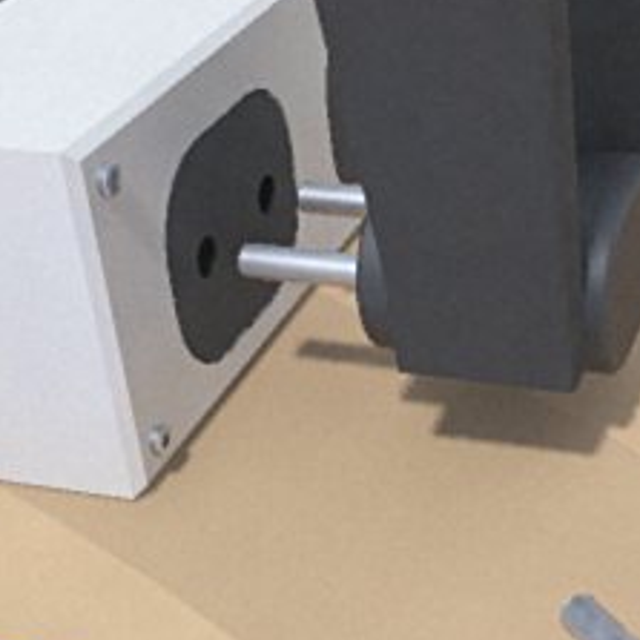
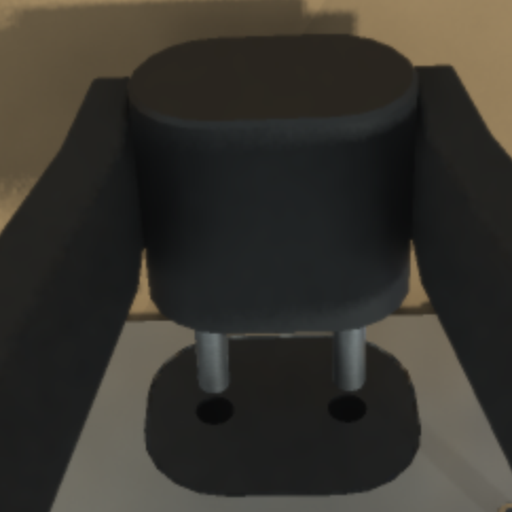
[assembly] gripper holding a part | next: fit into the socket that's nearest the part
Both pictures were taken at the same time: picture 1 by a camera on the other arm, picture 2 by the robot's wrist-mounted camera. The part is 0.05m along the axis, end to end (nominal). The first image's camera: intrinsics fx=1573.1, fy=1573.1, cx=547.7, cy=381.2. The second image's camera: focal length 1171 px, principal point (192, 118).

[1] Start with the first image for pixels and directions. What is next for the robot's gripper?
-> It's lined up and straight, so push it straight in.

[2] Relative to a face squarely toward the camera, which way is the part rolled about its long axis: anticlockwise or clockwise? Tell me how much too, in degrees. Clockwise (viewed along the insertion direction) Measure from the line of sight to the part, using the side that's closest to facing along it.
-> Anticlockwise, 29 deg
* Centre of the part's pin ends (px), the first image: (273, 227)
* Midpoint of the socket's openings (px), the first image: (238, 224)
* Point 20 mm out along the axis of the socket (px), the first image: (377, 238)
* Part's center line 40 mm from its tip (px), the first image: (563, 255)
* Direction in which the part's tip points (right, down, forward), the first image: [-0.96, -0.11, 0.24]
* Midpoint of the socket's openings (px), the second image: (280, 409)
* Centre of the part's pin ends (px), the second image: (281, 383)
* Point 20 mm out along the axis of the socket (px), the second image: (276, 301)
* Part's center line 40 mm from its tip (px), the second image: (273, 144)
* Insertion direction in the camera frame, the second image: [0.06, 0.85, 0.52]
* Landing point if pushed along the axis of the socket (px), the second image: (282, 410)
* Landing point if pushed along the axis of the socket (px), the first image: (237, 223)
